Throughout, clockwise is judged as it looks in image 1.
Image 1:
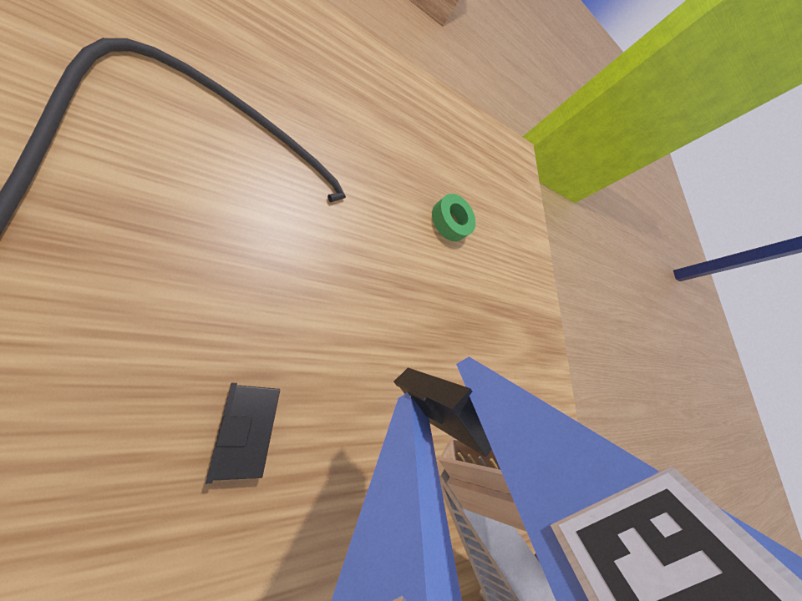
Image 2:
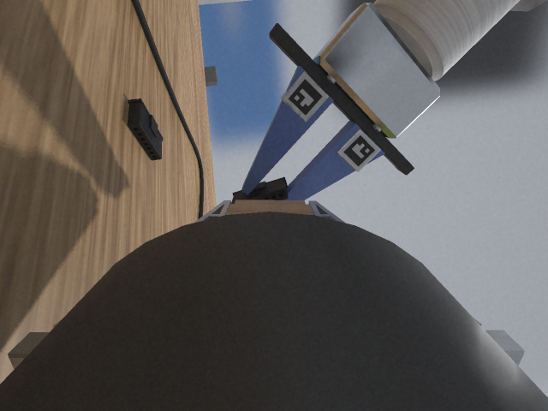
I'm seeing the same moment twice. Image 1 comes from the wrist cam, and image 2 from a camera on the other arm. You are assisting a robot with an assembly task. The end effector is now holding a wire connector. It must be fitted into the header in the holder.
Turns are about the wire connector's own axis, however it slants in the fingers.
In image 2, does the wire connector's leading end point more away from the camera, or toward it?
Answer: toward

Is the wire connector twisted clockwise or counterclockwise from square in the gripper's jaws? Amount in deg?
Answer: 30.9 degrees counterclockwise
